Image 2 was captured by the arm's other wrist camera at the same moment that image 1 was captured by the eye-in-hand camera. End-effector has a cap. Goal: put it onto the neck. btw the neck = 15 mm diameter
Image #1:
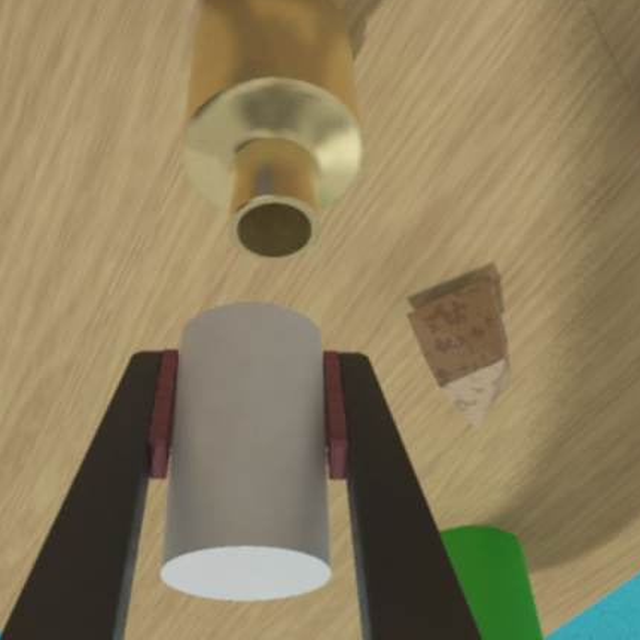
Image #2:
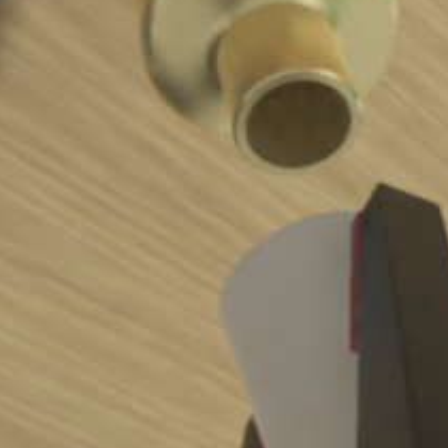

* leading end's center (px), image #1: (251, 339)
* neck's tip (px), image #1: (274, 230)
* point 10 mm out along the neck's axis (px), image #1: (274, 275)
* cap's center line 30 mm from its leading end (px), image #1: (246, 558)
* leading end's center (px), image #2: (316, 285)
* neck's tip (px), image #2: (299, 125)
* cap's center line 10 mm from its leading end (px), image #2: (349, 360)
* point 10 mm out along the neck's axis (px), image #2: (314, 177)
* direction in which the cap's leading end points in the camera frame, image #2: [-0.36, -0.57, 0.74]
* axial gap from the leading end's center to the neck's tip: 2.4 cm
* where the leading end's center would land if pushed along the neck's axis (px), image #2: (279, 147)
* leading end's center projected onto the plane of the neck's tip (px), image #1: (253, 226)
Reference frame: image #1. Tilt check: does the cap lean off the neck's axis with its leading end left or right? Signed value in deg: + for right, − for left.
1
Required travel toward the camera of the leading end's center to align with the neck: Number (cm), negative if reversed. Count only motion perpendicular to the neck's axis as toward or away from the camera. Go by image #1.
-0.1
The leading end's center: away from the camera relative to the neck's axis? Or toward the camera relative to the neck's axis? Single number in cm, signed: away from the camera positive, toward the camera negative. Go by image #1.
-0.1
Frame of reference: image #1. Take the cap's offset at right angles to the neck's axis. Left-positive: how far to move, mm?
-3 mm
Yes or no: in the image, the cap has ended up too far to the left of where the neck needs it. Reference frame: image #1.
Yes
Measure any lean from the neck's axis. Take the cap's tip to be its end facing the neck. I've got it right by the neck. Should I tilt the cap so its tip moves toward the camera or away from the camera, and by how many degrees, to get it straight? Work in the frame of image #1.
Tip away from the camera, 9°
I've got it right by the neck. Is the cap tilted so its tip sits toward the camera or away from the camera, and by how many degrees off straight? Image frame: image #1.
Tip toward the camera, 9°
